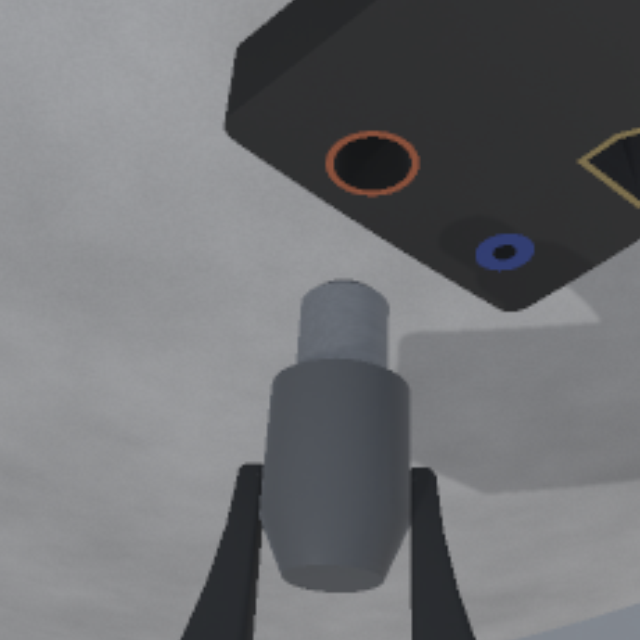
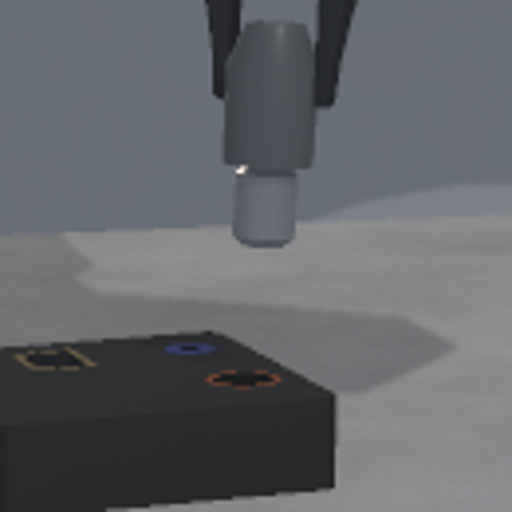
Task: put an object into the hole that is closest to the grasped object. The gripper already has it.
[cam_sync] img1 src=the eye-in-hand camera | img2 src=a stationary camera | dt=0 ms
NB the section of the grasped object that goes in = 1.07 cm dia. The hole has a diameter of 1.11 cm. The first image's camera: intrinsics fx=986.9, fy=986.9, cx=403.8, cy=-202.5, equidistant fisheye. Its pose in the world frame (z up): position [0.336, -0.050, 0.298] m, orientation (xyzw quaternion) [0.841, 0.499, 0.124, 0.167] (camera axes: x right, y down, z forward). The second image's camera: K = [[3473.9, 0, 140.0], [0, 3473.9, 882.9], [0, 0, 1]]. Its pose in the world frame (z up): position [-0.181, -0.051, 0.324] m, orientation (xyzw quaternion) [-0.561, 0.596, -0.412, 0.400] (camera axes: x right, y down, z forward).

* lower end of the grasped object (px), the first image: (345, 296)
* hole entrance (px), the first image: (372, 164)
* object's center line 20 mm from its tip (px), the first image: (338, 436)
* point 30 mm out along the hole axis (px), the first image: (377, 335)
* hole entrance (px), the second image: (243, 379)
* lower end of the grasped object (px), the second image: (262, 245)
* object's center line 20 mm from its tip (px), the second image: (269, 128)
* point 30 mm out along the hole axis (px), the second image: (243, 208)
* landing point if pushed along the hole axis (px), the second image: (263, 381)
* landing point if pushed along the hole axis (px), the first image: (346, 164)
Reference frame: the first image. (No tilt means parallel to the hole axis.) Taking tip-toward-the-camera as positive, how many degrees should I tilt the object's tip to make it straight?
-3 degrees
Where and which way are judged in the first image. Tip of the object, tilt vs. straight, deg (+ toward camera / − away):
3°
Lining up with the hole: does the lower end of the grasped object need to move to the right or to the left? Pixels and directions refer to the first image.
right
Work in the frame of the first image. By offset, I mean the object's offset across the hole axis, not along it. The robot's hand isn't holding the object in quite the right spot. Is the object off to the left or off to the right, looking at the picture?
It's off to the left.
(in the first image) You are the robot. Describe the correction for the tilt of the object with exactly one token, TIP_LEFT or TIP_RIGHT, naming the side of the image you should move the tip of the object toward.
TIP_LEFT
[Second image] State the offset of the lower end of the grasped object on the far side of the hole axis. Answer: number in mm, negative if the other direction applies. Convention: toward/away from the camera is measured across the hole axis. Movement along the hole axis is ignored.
-1.6
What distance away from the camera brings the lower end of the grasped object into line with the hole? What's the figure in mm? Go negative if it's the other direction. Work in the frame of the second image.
1.6
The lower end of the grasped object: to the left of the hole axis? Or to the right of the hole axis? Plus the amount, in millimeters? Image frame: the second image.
3.4 mm right
